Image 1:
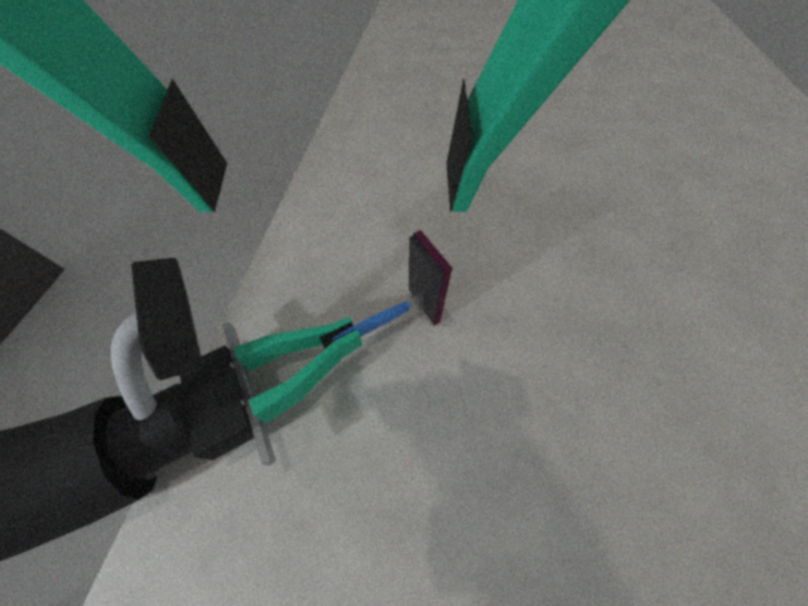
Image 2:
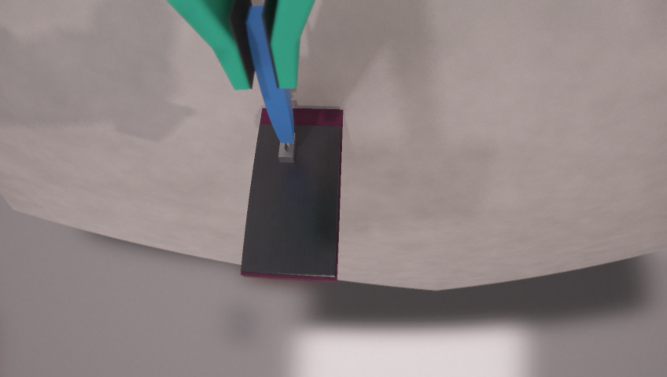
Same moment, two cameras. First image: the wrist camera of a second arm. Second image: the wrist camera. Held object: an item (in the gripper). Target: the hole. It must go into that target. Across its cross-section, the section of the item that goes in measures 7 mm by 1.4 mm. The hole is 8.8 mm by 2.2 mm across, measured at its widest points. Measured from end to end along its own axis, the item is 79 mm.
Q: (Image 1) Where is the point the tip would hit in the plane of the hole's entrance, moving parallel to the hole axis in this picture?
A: [415, 301]
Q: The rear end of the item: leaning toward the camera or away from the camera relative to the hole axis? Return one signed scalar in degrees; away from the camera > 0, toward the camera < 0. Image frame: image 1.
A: -1
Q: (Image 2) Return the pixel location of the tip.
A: [288, 141]
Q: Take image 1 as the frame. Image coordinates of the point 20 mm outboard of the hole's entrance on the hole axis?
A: [398, 312]
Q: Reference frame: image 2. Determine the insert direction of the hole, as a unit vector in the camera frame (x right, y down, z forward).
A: [0.00, 0.37, 0.93]
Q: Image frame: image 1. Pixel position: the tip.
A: [412, 303]
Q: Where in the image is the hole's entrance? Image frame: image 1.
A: [416, 302]
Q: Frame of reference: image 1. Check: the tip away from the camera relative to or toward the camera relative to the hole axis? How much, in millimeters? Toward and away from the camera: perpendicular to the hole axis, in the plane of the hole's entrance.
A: Away, 0.5 mm
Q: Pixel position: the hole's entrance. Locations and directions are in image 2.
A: [286, 144]
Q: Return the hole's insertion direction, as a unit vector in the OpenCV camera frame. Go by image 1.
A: [0.87, -0.44, 0.23]
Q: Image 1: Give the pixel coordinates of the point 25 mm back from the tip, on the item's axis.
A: [389, 315]
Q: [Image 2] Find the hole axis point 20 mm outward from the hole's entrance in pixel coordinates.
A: [281, 122]
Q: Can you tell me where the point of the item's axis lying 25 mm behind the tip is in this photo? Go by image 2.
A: [281, 112]
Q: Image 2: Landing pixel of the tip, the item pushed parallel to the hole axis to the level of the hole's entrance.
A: [289, 144]
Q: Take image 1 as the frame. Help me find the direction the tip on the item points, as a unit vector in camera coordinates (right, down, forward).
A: [0.87, -0.43, 0.25]
